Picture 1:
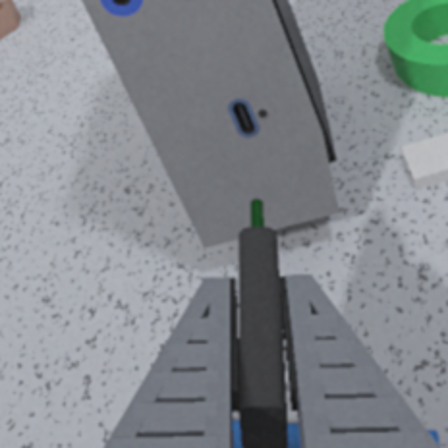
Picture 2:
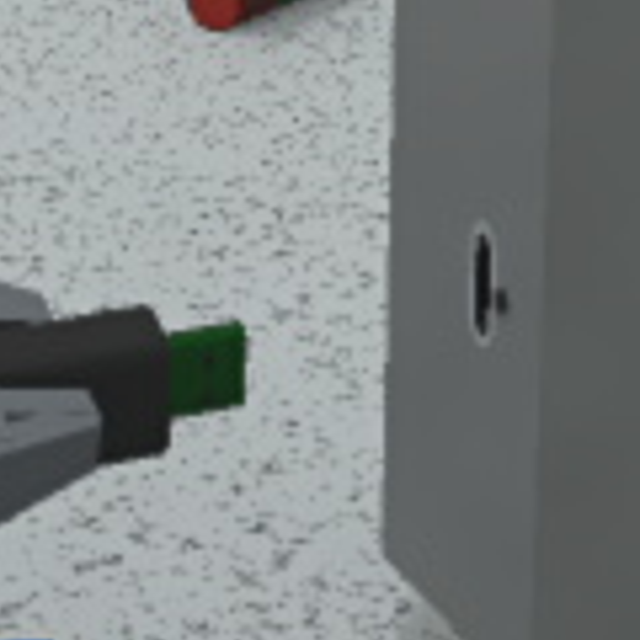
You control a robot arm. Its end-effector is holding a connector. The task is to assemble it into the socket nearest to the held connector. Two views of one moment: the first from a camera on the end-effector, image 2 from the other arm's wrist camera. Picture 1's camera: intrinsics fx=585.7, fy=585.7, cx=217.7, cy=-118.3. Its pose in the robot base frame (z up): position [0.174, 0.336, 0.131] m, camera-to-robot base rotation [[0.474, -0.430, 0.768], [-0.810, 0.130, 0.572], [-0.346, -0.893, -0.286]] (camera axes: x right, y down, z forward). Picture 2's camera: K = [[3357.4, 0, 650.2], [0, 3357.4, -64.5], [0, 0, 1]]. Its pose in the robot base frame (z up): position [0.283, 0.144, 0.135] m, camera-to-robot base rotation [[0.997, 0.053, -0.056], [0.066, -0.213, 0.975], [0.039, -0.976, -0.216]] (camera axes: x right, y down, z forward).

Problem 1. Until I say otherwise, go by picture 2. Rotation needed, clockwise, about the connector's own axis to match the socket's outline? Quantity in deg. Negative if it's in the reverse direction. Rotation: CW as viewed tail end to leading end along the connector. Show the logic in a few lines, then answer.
Across its leading end, its midline runs from (242, 402) to (243, 323)
Matched to the socket, that would run from (246, 409) to (239, 316)
So it's rolled about 17° clockwise
Final answer: -17

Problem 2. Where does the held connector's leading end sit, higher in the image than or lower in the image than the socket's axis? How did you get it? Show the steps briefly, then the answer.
Leading end at (243, 363), socket at (483, 284)
Gap along the axis ≈ 21.4 mm
Pushed straight in, it lands at (484, 334)
Its miss has a component of 49.6 px down in the image
Scale that way ≈ 11.9 px/mm
Offset = 49.6 / 11.9 = 4.2 mm
Final answer: lower
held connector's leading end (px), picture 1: (257, 212)
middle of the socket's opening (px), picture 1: (243, 118)
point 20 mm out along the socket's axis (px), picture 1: (246, 191)
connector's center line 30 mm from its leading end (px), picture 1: (263, 405)
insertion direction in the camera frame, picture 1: [0.02, -0.31, 0.95]
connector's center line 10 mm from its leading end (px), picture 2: (123, 385)
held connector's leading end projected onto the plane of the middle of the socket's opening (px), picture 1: (252, 131)
